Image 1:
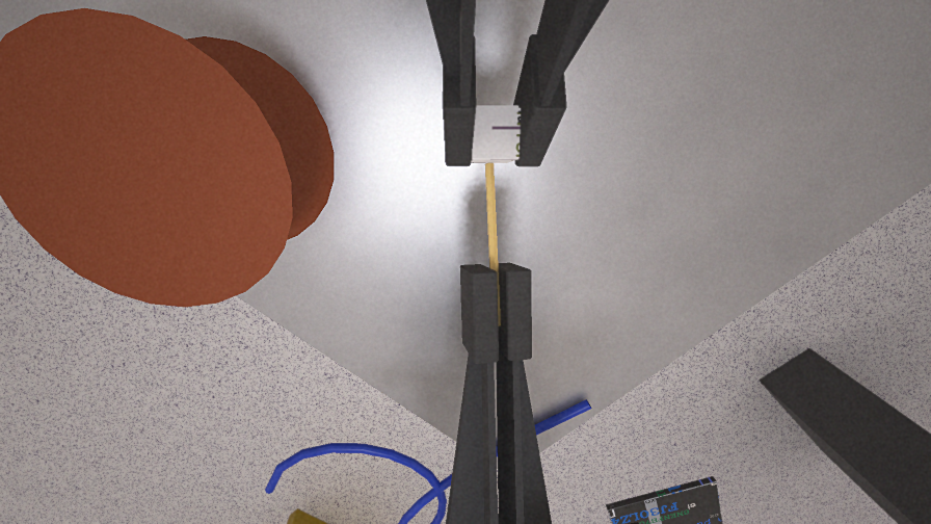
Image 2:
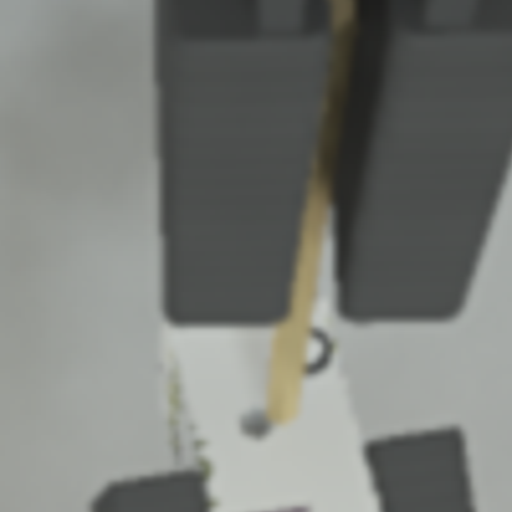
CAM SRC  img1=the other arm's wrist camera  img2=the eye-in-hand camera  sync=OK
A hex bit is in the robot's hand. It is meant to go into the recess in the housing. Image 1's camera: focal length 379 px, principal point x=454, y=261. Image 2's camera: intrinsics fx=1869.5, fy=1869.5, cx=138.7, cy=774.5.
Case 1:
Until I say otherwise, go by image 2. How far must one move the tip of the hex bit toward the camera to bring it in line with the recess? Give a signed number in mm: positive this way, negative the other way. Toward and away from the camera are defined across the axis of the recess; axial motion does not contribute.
1
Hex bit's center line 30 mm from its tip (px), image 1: x=493, y=248
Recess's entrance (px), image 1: x=496, y=161
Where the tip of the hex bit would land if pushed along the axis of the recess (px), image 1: x=489, y=161

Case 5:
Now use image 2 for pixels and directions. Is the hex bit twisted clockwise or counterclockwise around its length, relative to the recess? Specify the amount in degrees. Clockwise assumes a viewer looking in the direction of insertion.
Unclear from this view: probably between 38 degrees clockwise and 0 degrees. A closer look or another angle would help.
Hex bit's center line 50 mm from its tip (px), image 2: x=323, y=84
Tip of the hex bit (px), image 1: x=489, y=163

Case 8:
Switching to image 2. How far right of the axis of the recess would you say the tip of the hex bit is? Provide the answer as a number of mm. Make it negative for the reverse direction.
2

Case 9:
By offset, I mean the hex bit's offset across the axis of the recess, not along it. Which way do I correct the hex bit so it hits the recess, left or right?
left
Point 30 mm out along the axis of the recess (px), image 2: x=282, y=210
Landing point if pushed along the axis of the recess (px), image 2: x=280, y=414

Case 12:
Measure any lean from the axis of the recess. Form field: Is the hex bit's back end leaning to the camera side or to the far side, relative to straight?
The back end leans 8° to the camera side.

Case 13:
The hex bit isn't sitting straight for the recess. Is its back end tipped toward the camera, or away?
Toward
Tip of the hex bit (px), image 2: x=281, y=410
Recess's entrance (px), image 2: x=256, y=423

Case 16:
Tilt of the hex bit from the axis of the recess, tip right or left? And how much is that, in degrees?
0 degrees
